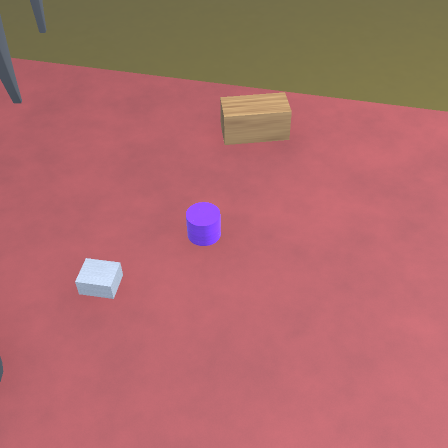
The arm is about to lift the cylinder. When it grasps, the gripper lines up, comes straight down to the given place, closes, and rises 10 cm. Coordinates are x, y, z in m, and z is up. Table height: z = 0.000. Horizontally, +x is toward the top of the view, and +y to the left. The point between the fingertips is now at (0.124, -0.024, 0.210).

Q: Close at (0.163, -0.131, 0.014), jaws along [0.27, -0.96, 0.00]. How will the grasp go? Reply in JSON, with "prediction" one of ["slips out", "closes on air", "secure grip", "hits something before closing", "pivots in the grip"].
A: {"prediction": "secure grip"}
